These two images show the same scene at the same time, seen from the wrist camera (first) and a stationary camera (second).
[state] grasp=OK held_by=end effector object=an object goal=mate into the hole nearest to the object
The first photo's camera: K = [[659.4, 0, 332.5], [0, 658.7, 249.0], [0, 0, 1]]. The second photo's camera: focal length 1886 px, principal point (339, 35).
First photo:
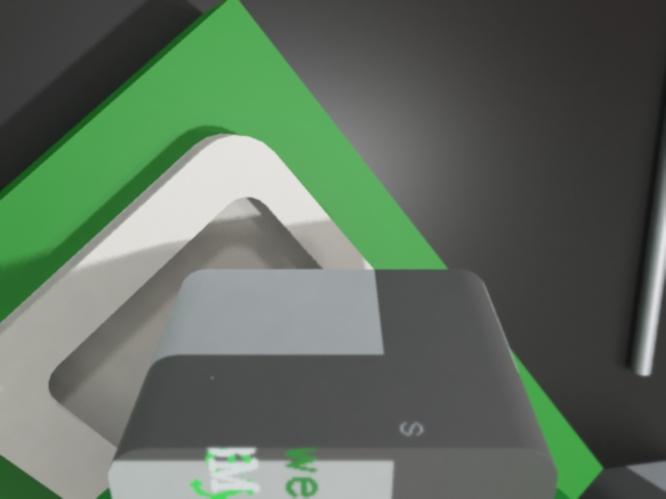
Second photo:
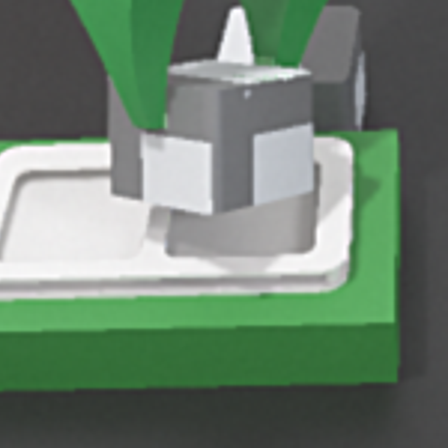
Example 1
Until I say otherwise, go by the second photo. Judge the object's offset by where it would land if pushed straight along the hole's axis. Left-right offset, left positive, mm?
10.7 mm
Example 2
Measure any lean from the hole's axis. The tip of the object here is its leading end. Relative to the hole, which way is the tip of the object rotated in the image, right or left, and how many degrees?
Left, 6.3 degrees
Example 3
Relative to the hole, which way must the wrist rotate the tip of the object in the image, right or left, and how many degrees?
Right, 6.3 degrees
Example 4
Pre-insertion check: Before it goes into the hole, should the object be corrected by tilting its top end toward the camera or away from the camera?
Its top end should be tilted 26.8° toward the camera.
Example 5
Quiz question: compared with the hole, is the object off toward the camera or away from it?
Toward it
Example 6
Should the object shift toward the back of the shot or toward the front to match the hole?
Toward the back
